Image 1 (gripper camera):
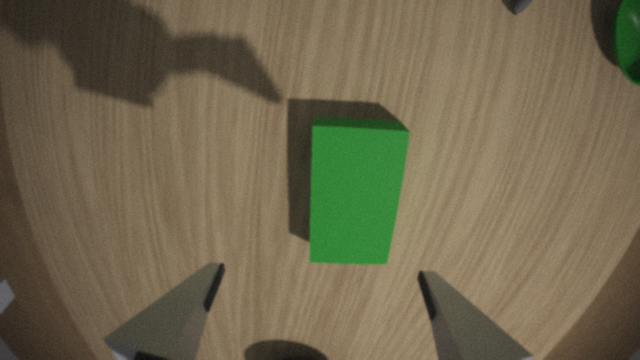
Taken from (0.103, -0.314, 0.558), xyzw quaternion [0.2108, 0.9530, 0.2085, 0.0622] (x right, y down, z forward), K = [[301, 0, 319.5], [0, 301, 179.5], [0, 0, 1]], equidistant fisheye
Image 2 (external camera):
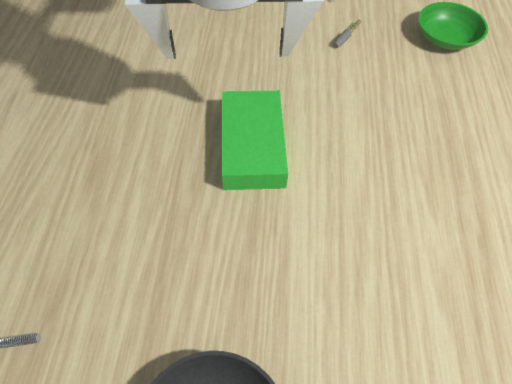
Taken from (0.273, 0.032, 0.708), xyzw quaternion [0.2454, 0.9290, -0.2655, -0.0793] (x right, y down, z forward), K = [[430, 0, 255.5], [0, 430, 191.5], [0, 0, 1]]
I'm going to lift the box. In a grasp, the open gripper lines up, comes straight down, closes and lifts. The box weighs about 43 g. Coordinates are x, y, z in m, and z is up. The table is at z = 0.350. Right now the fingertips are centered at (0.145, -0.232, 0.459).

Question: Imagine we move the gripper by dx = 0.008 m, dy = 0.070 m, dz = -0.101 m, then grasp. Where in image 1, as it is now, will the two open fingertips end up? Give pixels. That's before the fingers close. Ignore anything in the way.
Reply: (298, 247) and (401, 250)

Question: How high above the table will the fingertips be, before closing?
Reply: 0.007 m

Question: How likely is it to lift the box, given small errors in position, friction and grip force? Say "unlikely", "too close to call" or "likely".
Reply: likely

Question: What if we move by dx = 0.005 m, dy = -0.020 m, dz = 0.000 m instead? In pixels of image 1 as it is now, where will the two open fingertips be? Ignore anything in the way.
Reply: (192, 236) and (395, 247)

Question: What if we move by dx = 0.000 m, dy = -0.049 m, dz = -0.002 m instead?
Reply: (164, 175) and (382, 183)

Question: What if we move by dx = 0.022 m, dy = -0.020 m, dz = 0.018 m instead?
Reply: (149, 271) and (360, 290)

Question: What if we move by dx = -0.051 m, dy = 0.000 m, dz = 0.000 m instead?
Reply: (326, 230) and (515, 231)
